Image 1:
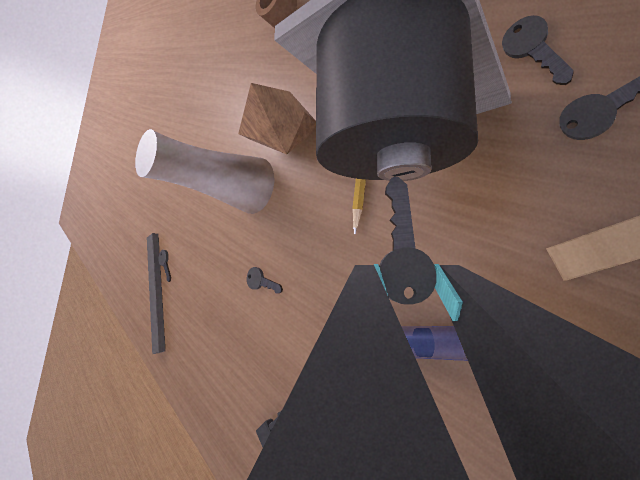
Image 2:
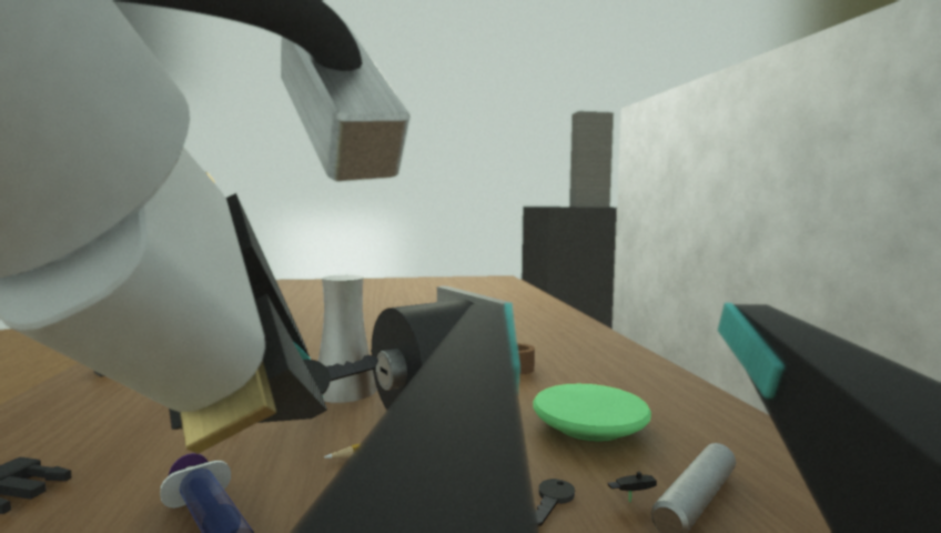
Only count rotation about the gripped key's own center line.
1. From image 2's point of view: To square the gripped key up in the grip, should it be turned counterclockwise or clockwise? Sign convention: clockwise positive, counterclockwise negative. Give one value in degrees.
0
